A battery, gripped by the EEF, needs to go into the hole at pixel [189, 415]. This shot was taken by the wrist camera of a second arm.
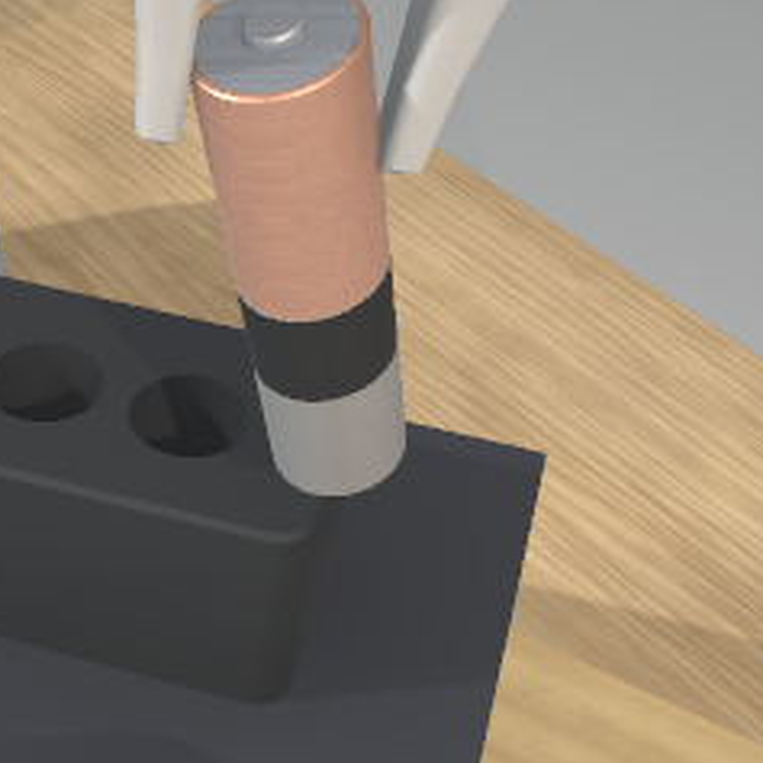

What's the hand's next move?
Tilt the battery's top 13 degrees right and 10 degrees farther from the camera, pivoting on its leading end. Shift the battery 17 mm left and 17 mm farther from the camera. Then push it straight in.

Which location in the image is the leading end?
(339, 444)

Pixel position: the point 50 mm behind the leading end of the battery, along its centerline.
(275, 33)

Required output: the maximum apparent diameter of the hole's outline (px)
123 px

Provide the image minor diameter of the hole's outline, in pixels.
82 px

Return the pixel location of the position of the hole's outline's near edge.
(182, 457)

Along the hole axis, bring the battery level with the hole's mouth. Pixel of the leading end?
(324, 526)

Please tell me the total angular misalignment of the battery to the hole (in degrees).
16 degrees
